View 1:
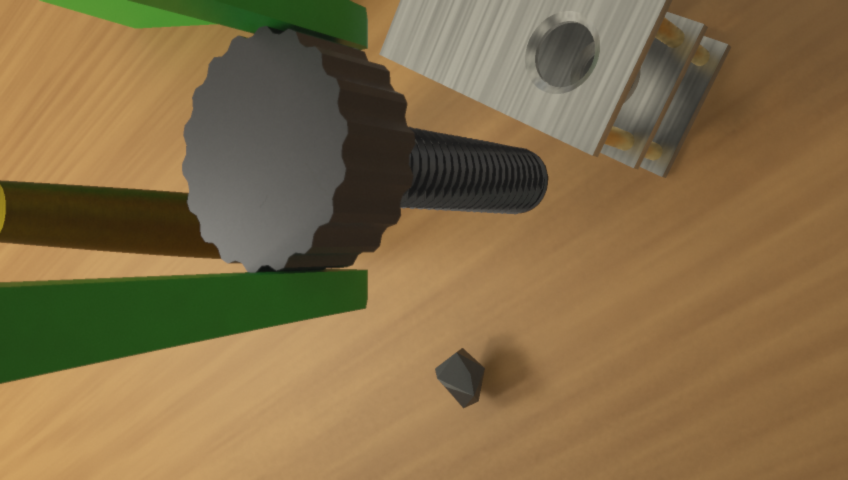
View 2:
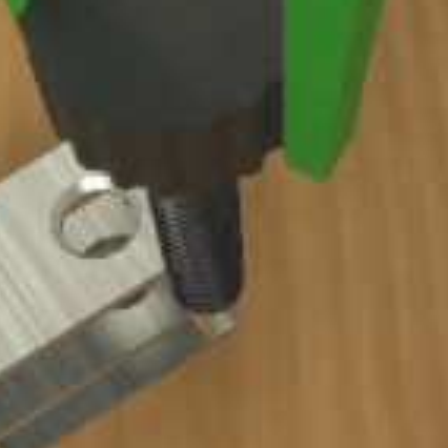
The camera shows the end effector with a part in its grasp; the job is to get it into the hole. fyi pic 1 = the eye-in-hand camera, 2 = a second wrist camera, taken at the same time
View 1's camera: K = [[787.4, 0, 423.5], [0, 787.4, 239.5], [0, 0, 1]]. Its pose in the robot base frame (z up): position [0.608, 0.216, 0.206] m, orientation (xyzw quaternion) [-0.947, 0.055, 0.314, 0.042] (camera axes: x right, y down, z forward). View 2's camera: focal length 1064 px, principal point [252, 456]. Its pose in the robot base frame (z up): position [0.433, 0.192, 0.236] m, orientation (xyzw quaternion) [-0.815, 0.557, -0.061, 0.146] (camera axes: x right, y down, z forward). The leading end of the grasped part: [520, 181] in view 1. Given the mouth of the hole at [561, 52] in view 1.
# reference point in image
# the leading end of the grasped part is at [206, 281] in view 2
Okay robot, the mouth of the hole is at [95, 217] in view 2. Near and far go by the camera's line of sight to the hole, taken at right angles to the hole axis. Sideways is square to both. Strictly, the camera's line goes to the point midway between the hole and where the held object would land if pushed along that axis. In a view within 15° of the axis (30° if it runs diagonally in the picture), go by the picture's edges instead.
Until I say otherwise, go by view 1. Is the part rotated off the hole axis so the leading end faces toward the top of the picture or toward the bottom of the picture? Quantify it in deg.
Up, 2 deg
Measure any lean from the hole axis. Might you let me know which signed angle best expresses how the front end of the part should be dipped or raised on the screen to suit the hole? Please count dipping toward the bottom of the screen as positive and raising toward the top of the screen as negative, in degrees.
+2°
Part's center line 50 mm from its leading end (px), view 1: [386, 165]
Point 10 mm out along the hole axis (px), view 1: [541, 42]
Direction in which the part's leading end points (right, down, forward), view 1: [0.60, 0.00, 0.80]
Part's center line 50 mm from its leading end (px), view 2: [186, 142]
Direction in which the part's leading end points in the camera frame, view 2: [0.02, 0.28, 0.96]
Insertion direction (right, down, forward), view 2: [0.06, 0.31, 0.95]
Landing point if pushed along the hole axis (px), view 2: [211, 300]
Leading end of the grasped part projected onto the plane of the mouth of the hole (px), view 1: [538, 185]
